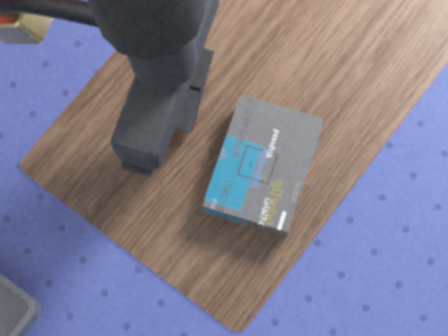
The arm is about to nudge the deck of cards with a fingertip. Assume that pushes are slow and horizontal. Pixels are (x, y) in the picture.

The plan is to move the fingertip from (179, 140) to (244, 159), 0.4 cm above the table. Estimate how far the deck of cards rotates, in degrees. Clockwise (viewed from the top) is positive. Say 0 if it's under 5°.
0
